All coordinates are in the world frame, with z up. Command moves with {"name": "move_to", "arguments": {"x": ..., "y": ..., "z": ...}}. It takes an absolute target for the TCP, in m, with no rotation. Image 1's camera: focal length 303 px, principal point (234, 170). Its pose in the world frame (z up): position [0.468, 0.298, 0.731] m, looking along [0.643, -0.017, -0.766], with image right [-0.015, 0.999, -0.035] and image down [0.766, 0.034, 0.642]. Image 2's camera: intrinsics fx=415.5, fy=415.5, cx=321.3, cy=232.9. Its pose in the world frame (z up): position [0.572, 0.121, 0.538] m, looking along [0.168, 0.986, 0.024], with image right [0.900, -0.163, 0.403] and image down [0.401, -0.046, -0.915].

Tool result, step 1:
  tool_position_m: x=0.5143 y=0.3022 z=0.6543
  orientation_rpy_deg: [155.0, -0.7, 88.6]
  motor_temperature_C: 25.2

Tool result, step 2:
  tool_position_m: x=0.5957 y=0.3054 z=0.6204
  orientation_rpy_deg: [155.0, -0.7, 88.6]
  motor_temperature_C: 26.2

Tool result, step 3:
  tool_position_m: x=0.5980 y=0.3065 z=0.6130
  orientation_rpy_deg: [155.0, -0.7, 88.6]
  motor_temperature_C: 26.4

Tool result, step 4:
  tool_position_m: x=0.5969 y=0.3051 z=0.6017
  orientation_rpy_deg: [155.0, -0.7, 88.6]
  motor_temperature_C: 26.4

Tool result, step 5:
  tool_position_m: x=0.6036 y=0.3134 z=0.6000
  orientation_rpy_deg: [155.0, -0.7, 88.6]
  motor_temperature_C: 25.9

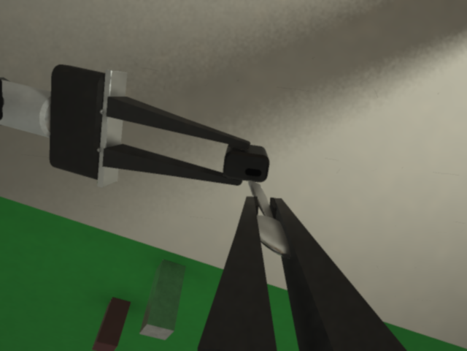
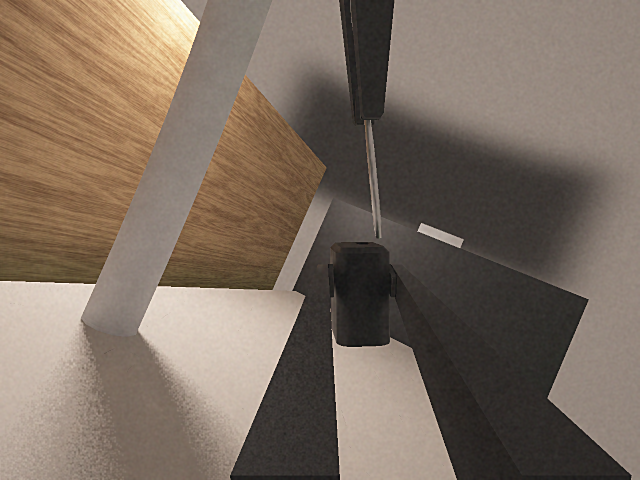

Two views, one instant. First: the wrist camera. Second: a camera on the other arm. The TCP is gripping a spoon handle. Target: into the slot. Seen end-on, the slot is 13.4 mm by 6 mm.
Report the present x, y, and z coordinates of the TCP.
x=0.6036 y=0.3134 z=0.6000

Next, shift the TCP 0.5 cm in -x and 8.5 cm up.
{"name": "move_to", "arguments": {"x": 0.5986, "y": 0.3134, "z": 0.6850}}

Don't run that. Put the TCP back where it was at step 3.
{"name": "move_to", "arguments": {"x": 0.5980, "y": 0.3065, "z": 0.6130}}

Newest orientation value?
[155.0, -0.7, 88.6]

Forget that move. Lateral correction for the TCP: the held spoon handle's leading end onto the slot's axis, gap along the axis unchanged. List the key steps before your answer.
Now at x=0.6036 y=0.3134 z=0.6000
Move by x=-0.0073 y=-0.0006 z=-0.0034
x: 0.6036 - 0.0073 = 0.5963
y: 0.3134 - 0.0006 = 0.3128
z: 0.6000 - 0.0034 = 0.5966
Answer: {"name": "move_to", "arguments": {"x": 0.5963, "y": 0.3128, "z": 0.5966}}
